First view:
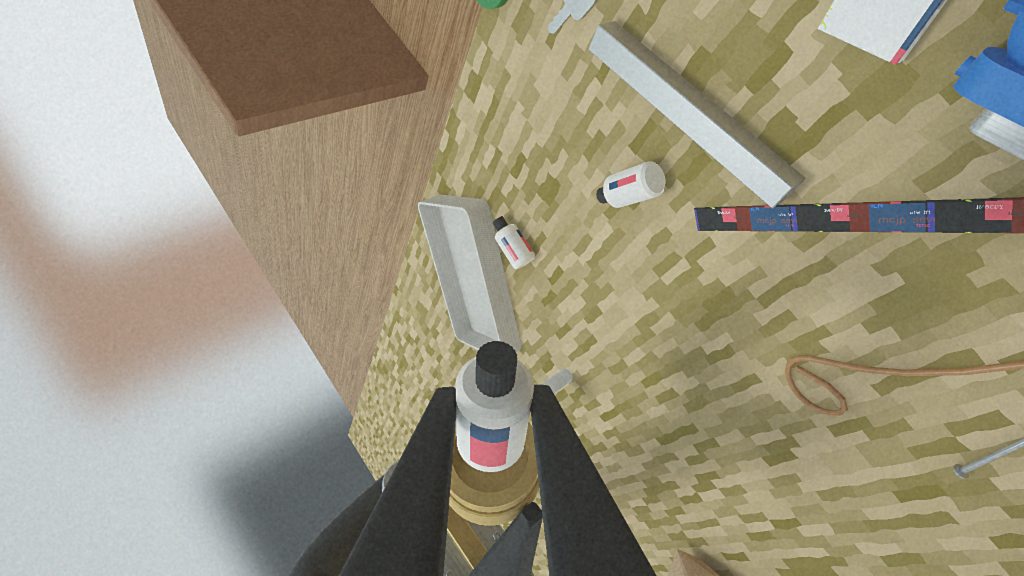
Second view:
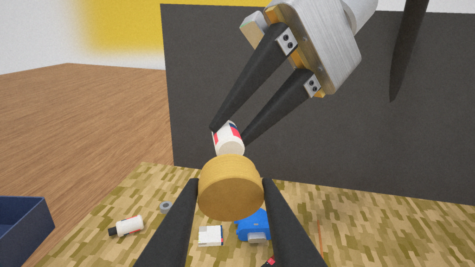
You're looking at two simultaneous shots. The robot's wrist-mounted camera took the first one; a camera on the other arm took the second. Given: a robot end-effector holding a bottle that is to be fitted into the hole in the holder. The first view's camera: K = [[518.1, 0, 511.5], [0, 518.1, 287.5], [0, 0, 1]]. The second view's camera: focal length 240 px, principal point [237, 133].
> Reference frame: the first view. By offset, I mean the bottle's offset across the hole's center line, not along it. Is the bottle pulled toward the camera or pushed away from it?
pulled
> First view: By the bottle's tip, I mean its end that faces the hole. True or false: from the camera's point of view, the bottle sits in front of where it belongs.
True
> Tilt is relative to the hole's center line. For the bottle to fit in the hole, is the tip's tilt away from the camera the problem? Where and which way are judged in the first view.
No
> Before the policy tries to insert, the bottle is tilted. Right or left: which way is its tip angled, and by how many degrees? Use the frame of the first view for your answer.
Left, 3 degrees
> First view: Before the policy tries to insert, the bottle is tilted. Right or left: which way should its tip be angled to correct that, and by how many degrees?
Right, 3 degrees
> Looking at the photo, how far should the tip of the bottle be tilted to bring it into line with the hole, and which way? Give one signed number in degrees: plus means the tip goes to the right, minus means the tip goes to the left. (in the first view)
3°
